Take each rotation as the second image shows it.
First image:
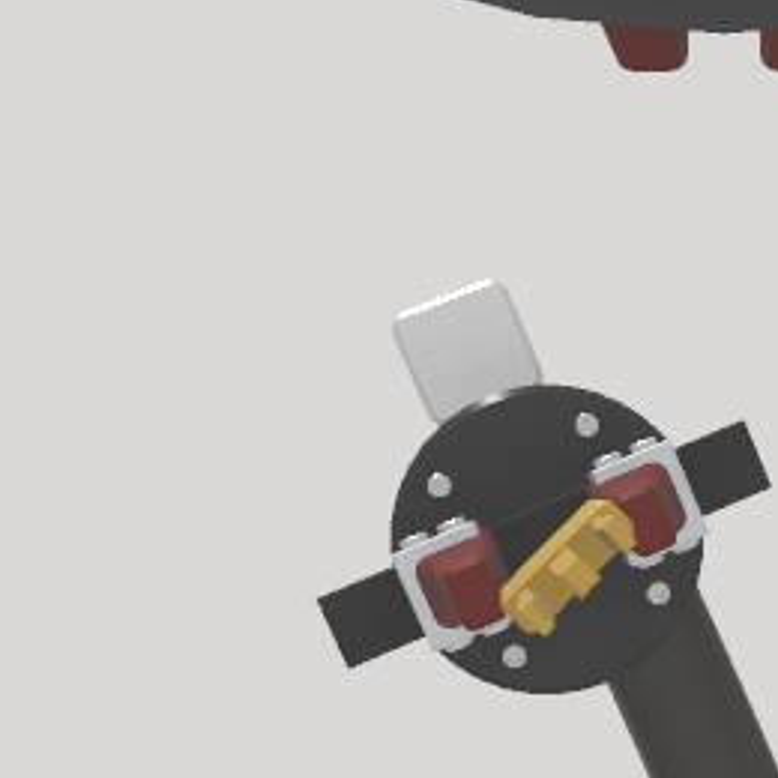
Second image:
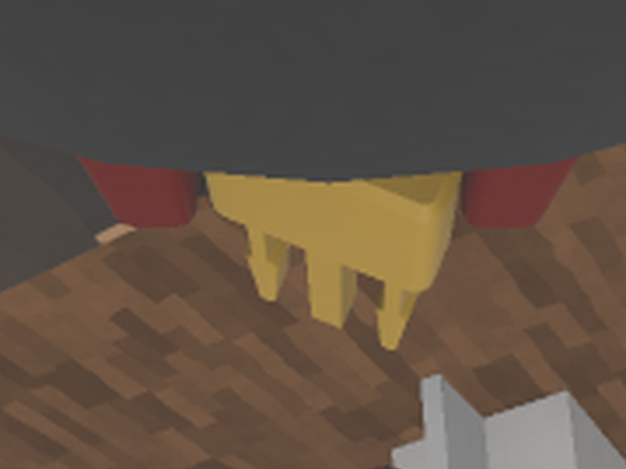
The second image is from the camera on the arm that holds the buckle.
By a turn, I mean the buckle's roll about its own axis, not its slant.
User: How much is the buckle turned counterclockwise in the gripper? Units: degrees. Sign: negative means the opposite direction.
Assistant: -22

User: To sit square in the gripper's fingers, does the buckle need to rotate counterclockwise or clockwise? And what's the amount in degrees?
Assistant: Counterclockwise, 22°
